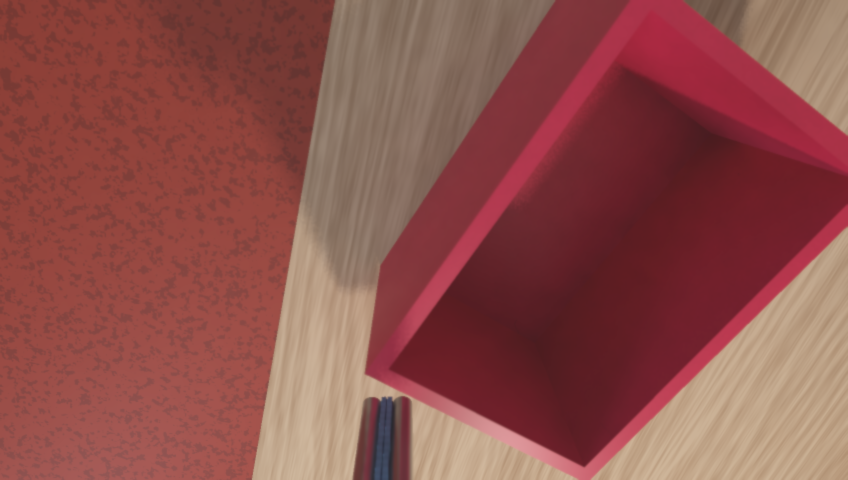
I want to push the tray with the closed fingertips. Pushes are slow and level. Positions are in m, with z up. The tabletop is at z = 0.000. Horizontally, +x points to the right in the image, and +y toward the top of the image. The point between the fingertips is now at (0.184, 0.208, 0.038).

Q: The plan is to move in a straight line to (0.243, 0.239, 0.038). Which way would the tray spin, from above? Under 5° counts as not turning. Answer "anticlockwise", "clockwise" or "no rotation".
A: anticlockwise

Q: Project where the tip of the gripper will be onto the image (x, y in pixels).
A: (602, 331)

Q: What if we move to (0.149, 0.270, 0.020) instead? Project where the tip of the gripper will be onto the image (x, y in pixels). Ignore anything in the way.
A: (262, 206)
